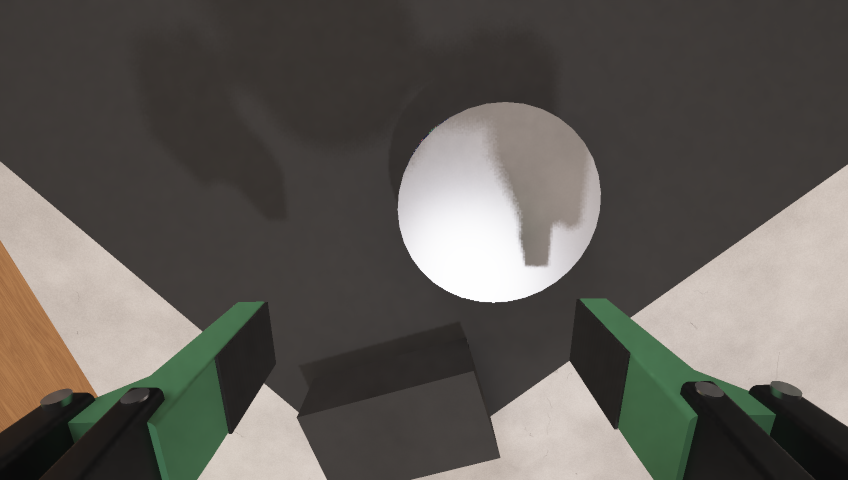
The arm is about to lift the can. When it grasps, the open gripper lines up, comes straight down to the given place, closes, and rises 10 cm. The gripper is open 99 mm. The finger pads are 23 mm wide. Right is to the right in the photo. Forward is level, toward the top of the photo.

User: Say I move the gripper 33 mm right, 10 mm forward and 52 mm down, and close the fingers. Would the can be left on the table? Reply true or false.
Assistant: false
